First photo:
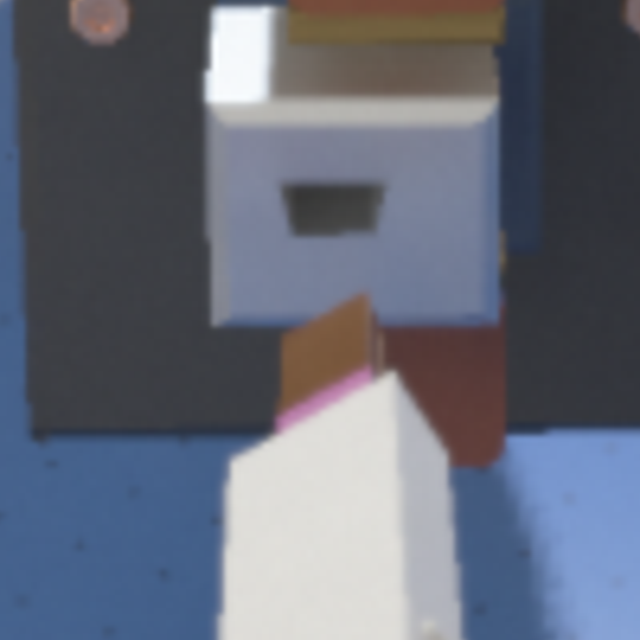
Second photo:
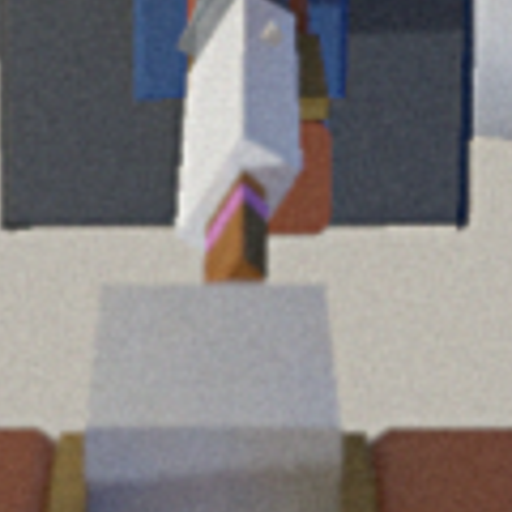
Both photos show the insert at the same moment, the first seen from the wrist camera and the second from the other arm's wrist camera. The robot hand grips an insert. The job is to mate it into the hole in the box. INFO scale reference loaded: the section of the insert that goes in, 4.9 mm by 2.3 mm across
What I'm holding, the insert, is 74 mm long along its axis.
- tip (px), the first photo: (335, 330)
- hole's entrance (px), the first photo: (333, 209)
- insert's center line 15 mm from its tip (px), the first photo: (338, 476)
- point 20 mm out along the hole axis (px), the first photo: (335, 374)
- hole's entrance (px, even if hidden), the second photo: (201, 380)
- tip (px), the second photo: (236, 295)
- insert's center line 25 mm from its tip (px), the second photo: (239, 134)
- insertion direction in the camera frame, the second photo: [0.00, 0.23, -0.97]
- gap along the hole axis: 10.4 mm
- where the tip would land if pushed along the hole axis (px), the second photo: (238, 381)
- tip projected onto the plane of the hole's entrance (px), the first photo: (334, 247)
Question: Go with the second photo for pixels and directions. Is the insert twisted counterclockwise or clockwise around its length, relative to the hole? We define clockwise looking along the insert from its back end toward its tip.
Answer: counterclockwise
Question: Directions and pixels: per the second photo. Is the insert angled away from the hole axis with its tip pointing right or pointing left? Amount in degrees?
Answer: 1° left
